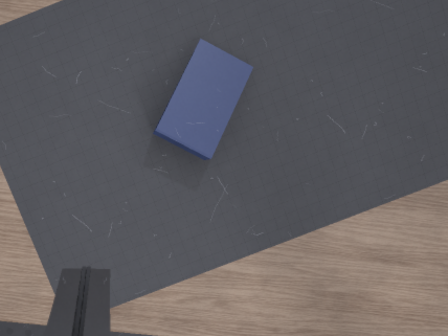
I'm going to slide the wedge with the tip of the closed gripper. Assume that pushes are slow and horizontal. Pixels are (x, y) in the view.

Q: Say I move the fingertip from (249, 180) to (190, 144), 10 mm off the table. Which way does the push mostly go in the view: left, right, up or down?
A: left

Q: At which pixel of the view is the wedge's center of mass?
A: (198, 111)

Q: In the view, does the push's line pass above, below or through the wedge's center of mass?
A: Below it

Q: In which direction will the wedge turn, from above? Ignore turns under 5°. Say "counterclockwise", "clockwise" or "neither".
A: clockwise
